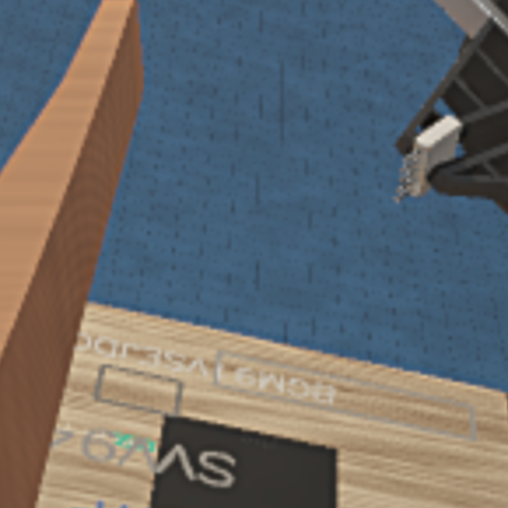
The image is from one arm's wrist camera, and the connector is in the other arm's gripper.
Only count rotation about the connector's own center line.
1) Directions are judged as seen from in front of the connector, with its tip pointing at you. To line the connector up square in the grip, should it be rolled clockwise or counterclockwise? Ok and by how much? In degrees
clockwise, 18°
